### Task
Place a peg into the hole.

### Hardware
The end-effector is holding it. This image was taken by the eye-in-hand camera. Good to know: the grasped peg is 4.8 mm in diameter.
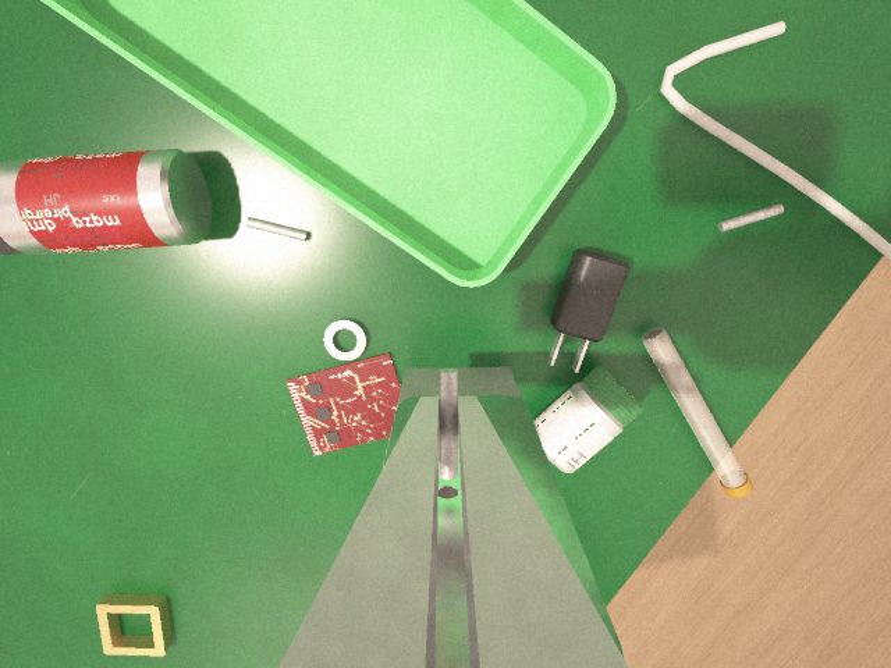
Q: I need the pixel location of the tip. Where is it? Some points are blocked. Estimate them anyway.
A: (448, 475)
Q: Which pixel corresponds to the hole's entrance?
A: (447, 492)
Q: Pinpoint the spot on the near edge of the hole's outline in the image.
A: (447, 498)
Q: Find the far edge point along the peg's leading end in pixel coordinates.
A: (448, 471)
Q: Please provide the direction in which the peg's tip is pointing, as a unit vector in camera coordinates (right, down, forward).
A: [0.00, 0.98, 0.18]
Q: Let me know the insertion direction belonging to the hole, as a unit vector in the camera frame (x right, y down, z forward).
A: [0.02, 0.96, 0.26]
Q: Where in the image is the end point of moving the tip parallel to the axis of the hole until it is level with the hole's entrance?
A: (448, 493)
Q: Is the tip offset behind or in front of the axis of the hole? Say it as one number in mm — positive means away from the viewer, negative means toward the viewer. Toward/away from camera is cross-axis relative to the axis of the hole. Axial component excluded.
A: -0.7
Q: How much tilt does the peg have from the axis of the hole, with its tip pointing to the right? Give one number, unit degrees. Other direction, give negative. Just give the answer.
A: -1
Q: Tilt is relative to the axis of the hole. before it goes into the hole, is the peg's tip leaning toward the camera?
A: yes
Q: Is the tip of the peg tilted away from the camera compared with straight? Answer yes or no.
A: no
